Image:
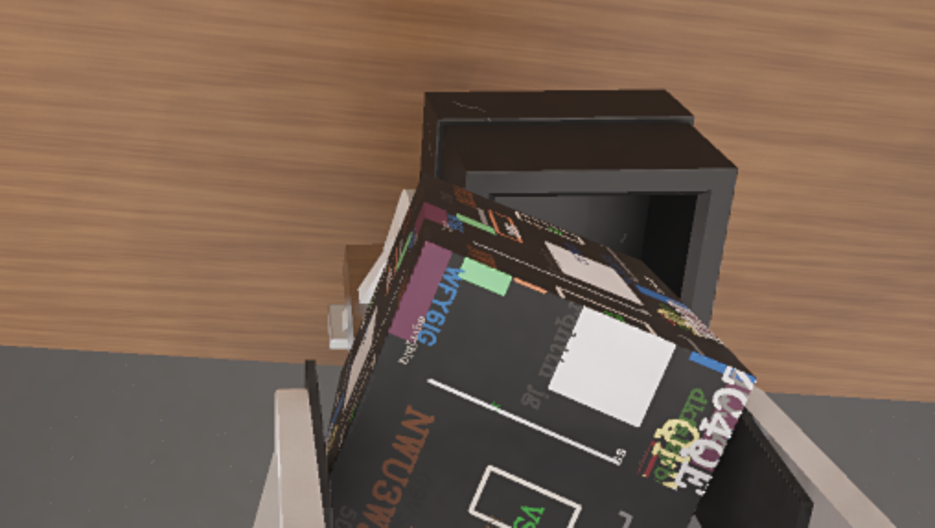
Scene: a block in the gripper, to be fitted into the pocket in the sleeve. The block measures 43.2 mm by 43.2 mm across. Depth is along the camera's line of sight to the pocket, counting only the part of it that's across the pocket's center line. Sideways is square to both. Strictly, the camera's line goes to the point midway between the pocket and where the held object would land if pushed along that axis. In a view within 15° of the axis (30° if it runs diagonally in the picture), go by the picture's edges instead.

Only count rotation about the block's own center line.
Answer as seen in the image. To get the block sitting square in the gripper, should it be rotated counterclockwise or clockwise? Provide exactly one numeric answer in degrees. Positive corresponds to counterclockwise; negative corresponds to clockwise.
22

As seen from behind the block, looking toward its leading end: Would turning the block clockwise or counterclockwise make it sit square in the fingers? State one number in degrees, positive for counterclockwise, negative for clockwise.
22

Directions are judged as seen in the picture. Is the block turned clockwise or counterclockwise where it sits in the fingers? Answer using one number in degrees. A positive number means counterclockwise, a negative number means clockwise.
-22
